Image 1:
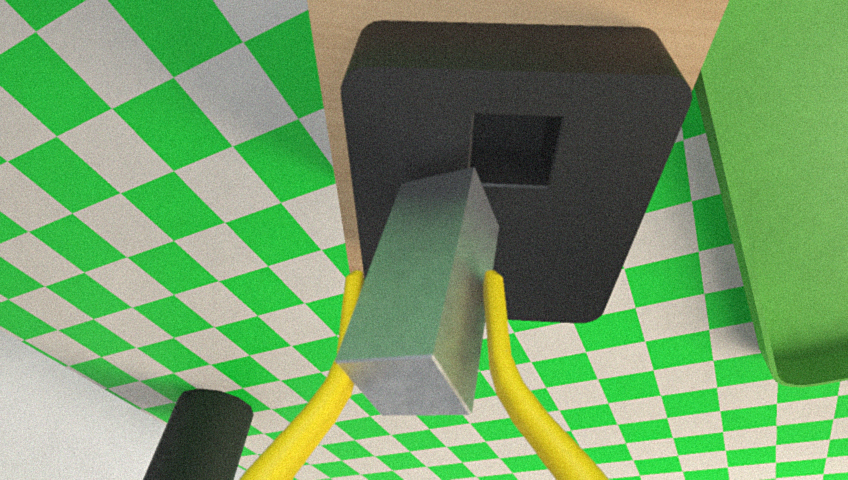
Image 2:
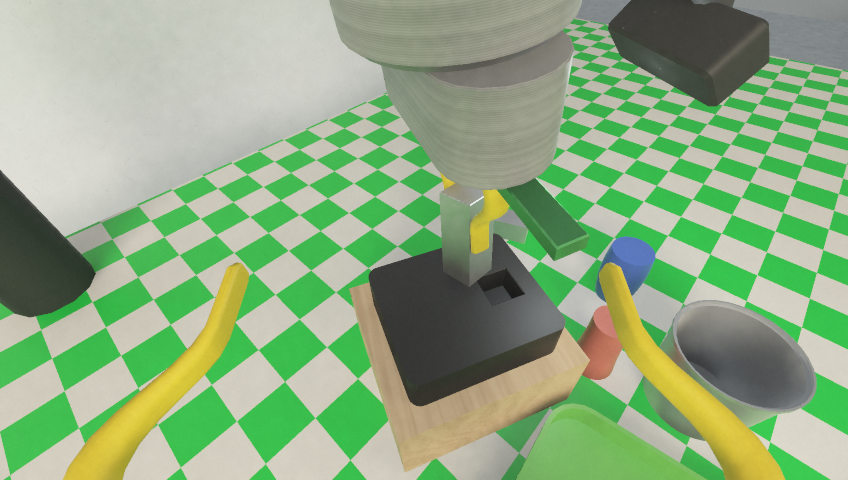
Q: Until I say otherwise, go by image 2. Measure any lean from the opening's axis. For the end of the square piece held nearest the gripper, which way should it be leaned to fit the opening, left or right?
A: right

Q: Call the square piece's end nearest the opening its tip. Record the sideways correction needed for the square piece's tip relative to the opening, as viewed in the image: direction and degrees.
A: Left, 4°

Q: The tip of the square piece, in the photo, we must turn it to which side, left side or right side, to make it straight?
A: left

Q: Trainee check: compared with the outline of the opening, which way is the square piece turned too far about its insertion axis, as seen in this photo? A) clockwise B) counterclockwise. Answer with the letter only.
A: B

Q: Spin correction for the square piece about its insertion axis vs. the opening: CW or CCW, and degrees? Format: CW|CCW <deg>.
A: CW 23

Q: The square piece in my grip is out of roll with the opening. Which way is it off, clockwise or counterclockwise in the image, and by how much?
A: Counterclockwise, by 23°.

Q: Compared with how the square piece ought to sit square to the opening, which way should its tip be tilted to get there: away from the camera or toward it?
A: Away from the camera

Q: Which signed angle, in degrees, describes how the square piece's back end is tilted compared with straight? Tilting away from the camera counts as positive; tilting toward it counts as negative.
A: +7°

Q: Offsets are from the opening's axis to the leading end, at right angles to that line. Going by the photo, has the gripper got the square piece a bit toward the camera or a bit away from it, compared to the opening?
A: A bit away from the camera, 3.9 mm.

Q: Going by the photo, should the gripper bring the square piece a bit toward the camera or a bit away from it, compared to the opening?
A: A bit toward the camera, 3.9 mm.

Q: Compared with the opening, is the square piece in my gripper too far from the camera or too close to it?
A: It's too far from the camera.

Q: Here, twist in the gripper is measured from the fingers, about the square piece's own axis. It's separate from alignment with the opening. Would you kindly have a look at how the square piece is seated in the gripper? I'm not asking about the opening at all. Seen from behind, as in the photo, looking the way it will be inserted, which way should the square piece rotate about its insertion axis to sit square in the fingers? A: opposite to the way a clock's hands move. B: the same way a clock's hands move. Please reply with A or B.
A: B

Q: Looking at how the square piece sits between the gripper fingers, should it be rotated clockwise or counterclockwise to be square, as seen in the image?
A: Clockwise

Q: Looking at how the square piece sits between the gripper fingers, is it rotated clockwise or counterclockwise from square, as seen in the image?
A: Counterclockwise

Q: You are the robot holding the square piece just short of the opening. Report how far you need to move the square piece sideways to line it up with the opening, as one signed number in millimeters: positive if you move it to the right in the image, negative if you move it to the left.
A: +17.6 mm

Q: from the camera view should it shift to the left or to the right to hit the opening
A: to the right

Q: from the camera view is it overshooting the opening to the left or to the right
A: to the left
